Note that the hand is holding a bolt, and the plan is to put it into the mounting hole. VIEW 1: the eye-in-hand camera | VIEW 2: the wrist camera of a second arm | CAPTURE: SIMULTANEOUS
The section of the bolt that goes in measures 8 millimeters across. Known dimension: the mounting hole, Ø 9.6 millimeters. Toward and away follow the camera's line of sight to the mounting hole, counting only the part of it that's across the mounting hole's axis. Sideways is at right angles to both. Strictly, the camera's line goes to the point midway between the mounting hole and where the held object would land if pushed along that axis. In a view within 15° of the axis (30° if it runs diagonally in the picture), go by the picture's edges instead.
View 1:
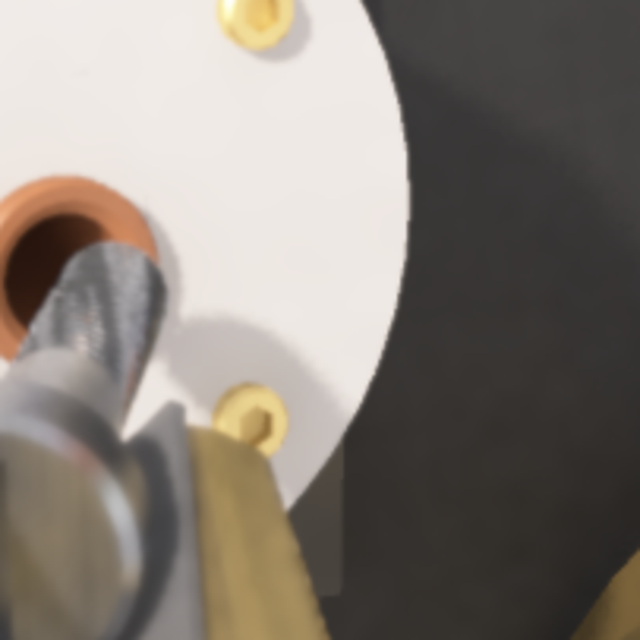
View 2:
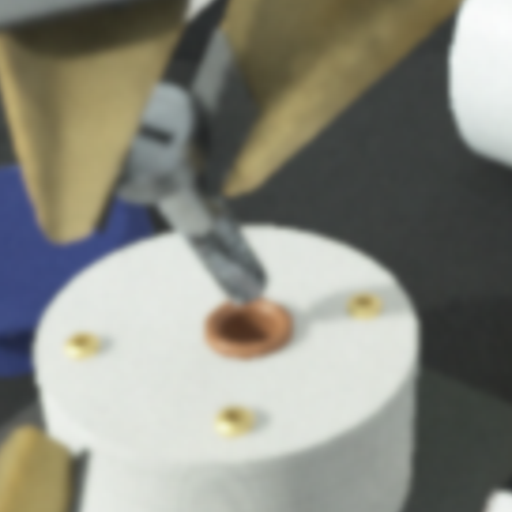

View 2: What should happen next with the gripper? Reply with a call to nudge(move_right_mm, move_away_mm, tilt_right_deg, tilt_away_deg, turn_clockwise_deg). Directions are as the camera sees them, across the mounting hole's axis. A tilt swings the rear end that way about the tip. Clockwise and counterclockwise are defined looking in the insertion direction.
nudge(0.0, -0.7, 16, 27, 0)
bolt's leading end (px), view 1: [114, 294]
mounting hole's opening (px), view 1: [69, 280]
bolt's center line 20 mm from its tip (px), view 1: [69, 390]
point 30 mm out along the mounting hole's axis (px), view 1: [252, 381]
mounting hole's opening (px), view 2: [248, 321]
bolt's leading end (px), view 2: [246, 283]
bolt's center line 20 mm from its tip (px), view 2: [205, 223]
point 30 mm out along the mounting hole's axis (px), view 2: [238, 158]
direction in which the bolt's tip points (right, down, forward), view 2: [0.28, 0.42, 0.86]
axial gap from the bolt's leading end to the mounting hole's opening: 7.1 mm
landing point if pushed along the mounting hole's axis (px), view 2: [248, 318]
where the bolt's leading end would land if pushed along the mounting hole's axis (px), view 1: [77, 273]
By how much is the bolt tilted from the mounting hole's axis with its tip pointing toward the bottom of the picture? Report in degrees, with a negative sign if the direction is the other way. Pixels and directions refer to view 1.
-19
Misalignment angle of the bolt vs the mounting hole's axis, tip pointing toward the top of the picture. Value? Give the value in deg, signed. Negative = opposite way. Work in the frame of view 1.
+19
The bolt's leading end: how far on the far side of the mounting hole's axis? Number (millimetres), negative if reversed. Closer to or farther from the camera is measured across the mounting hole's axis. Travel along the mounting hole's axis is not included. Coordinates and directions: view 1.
+0.3
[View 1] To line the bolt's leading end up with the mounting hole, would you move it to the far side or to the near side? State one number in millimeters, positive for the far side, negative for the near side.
-0.3
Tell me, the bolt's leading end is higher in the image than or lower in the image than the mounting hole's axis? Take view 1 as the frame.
higher
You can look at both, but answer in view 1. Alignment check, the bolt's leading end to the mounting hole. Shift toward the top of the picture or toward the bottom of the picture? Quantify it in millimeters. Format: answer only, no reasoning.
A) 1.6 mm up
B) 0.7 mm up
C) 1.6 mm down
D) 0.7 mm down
D
